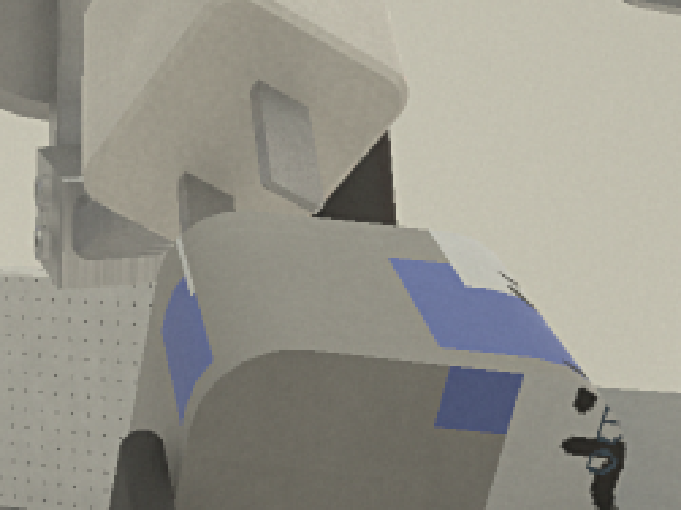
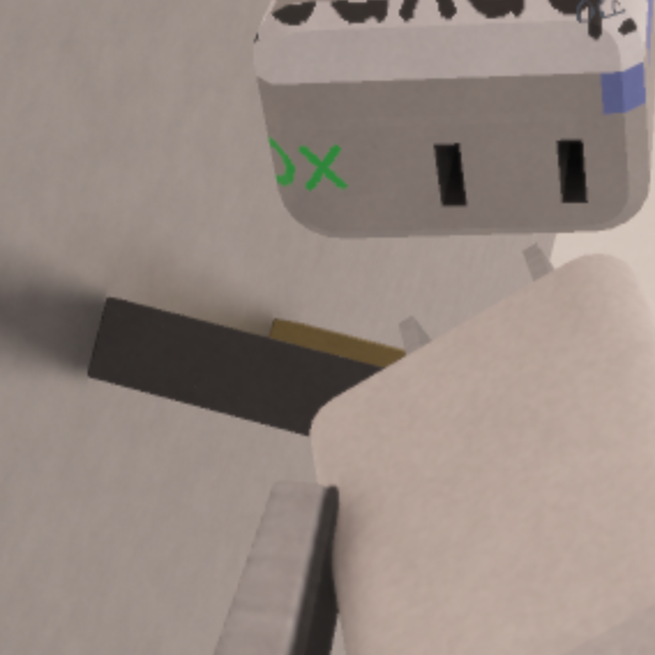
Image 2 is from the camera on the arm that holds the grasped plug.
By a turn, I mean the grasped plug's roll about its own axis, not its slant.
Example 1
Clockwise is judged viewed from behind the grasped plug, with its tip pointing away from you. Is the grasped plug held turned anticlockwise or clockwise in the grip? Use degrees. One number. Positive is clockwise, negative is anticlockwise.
-31.4

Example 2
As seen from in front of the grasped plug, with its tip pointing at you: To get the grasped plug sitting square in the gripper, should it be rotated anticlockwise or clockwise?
Anticlockwise
